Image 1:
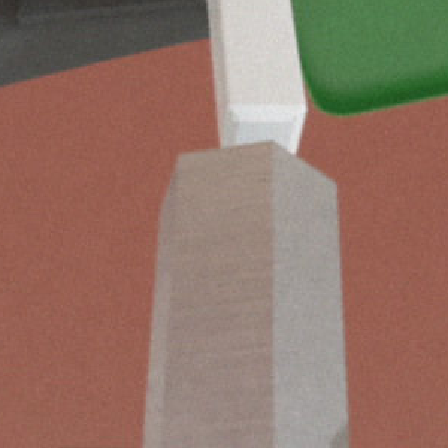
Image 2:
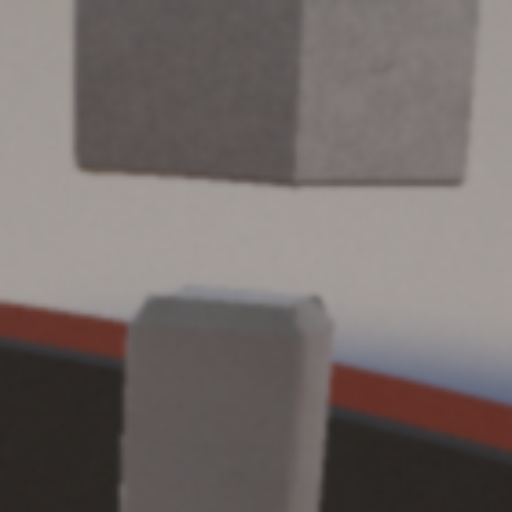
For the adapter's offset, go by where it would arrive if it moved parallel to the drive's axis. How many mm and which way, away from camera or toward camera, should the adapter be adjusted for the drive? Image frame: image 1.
0.8 mm toward the camera.

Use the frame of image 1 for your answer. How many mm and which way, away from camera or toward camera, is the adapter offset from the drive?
0.8 mm away from the camera.

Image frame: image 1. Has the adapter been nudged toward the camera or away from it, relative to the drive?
Away from it

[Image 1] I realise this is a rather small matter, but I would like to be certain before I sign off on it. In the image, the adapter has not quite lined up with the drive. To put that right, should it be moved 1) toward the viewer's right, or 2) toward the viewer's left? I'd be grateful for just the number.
1

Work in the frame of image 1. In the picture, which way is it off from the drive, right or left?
left

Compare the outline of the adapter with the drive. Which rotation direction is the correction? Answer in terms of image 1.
Clockwise

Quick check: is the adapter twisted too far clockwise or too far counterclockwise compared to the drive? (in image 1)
counterclockwise

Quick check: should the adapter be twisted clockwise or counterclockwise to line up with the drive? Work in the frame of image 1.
clockwise

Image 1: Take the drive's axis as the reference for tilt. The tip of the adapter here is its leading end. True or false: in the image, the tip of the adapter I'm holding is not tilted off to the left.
True
